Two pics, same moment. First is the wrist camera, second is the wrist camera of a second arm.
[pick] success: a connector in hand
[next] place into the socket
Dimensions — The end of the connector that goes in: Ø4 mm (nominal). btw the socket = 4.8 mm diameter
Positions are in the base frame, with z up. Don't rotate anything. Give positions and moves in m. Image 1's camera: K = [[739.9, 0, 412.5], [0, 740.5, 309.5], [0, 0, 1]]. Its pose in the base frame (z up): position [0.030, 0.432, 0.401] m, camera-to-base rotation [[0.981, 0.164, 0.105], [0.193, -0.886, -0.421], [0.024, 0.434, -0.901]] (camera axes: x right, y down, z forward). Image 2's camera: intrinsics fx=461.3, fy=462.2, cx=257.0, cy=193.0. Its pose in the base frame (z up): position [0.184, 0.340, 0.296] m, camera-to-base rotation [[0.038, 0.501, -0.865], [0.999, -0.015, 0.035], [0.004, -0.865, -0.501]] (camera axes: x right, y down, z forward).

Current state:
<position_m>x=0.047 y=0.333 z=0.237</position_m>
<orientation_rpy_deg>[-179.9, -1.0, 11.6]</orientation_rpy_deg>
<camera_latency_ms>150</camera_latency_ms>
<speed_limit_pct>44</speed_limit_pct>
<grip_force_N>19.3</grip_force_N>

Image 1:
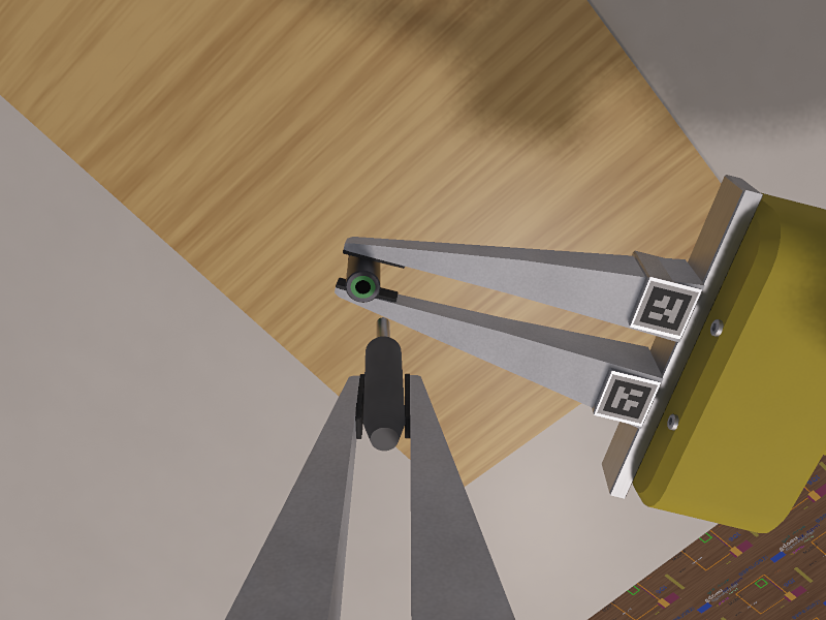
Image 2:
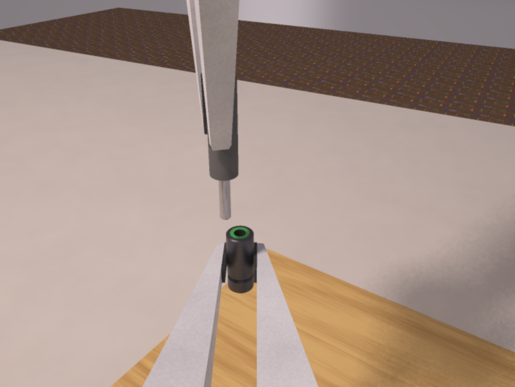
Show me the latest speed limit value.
44%
